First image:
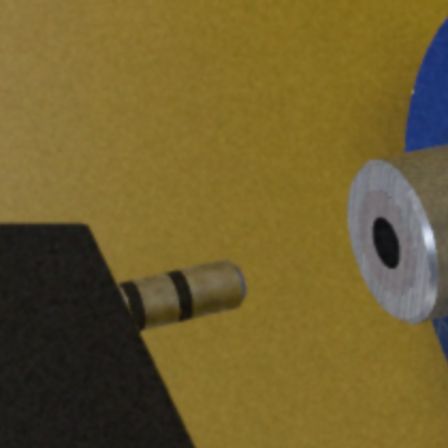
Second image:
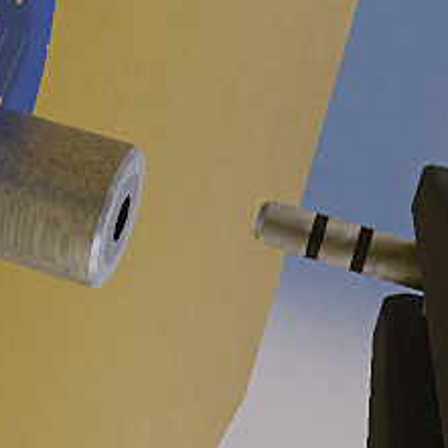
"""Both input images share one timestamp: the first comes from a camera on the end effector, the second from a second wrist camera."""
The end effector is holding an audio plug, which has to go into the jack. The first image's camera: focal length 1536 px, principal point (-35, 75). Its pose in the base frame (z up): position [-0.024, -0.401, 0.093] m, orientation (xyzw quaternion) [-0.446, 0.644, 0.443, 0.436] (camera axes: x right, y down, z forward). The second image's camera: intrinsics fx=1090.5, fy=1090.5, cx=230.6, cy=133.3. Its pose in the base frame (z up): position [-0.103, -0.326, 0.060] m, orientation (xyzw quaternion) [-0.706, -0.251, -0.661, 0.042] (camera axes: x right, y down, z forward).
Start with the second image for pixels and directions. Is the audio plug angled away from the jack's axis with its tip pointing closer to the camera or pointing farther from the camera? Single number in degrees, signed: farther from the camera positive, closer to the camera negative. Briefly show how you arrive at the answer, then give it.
If it were straight, the audio plug would be seen about 86° from end-on
It's seen about 86° from end-on
Its back end leans 86 - 86 = 0°
So: 0
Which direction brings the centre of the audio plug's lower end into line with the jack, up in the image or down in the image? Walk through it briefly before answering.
Tip at (258, 219), jack at (121, 218)
Gap along the axis ≈ 10.2 mm
Pushed straight in, it lands at (134, 182)
Its miss has a component of 37.7 px up in the image
Scale that way ≈ 12.87 px/mm
Offset = 37.7 / 12.87 = 2.9 mm
So: Down
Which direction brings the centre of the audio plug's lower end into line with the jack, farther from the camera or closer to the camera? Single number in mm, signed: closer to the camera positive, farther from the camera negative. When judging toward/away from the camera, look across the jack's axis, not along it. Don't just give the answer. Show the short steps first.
The second image: tip at (258, 219), jack at (121, 218)
The first image: tip at (238, 282), jack at (386, 242)
Let g be the gap along the axis, d the offset away from the second image's camera, and s the offset downward in the second image
s ≈ -2.9 mm
In the second image it looks 10.1 mm out along the axis: 0.98 g + 0.2 d = 10.1
In the first image it looks 0.3 mm across the axis (down is positive): -0.95 d - 0.31 s = 0.3
Solving: g = 10.2 mm, d = 0.6 mm
So: +0.6
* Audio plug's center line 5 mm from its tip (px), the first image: (172, 297)
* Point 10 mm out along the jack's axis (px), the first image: (255, 273)
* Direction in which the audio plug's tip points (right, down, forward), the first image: [0.96, -0.18, 0.23]
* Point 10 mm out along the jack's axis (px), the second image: (244, 255)
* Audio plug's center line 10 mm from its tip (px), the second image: (384, 256)
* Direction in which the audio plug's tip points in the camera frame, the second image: [-0.95, -0.27, 0.12]
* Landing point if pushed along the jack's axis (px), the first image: (369, 251)
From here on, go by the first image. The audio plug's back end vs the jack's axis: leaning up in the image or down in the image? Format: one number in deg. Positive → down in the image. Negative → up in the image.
0
